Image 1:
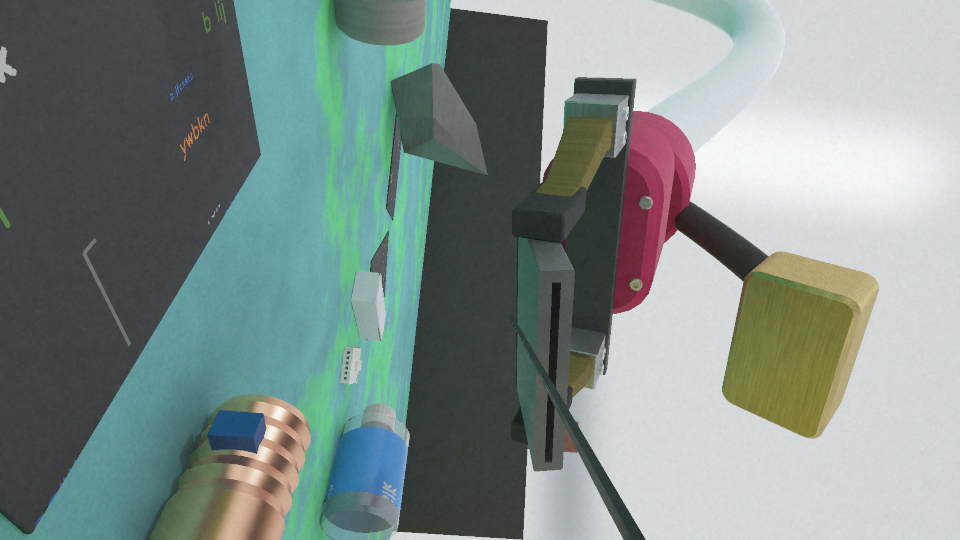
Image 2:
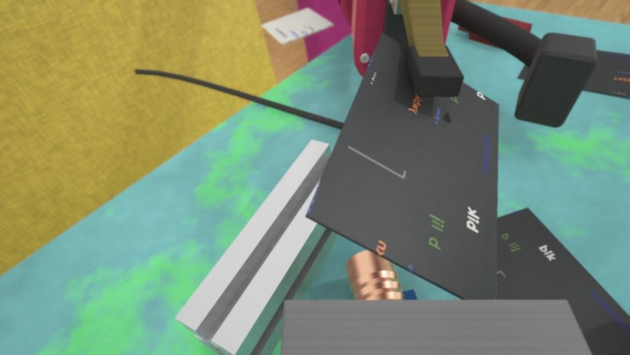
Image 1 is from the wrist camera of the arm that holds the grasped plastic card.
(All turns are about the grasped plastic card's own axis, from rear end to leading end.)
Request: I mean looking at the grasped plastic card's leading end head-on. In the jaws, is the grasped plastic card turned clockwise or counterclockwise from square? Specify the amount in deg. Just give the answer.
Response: clockwise, 27 degrees
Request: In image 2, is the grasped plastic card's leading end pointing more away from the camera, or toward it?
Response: toward
